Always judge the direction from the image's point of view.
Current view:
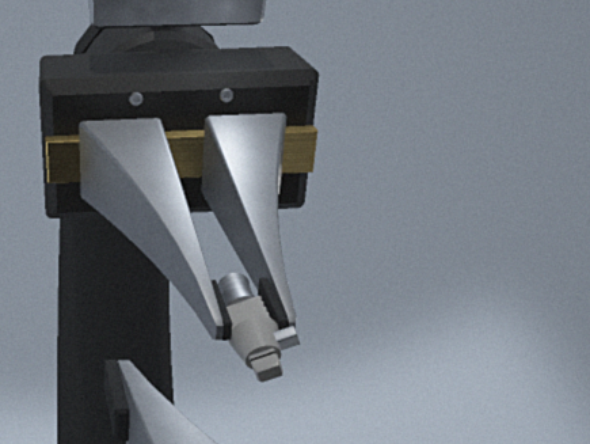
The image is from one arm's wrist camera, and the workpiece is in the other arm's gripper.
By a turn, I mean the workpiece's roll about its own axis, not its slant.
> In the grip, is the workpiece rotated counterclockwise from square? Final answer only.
yes
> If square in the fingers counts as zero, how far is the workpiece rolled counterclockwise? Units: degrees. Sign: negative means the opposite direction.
20
